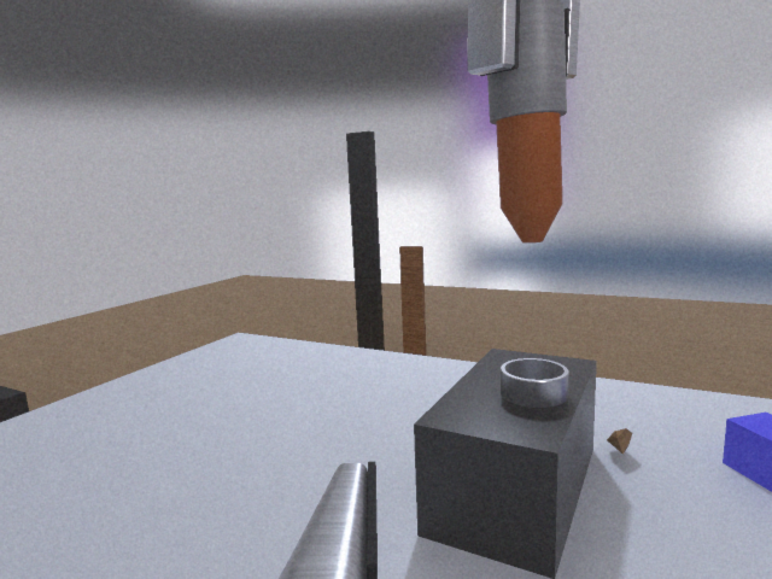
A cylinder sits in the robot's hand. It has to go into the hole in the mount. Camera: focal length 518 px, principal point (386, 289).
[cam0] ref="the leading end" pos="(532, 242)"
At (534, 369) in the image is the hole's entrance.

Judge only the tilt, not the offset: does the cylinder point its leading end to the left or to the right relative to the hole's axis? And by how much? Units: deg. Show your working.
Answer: Leading end at (532, 242)
50 mm back along its center line: (528, 136)
If it were straight, that would be at (533, 135)
The difference has a component of 5.5 px to the left
At about 2.22 px/mm, that's 5.5 / 2.22 = 2.5 mm
Its top leans asin(2.5 / 50) = 3° that way, so its leading end points to the right
So: Right, 3°
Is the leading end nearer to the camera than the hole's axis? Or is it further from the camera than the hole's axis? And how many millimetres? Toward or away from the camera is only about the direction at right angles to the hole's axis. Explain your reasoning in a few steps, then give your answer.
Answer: Leading end at (532, 242), hole at (534, 369)
Gap along the axis ≈ 66.4 mm
Pushed straight in, it lands at (530, 371)
Its miss has a component of 2.6 px nearer to the camera
Scale that way ≈ 0.68 px/mm
Offset = 2.6 / 0.68 = 3.8 mm
So: Nearer, 3.8 mm
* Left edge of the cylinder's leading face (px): (522, 242)
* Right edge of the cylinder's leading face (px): (542, 241)
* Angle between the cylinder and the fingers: 5°
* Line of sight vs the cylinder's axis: 85°
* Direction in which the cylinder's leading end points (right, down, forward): [0.08, 0.98, 0.15]
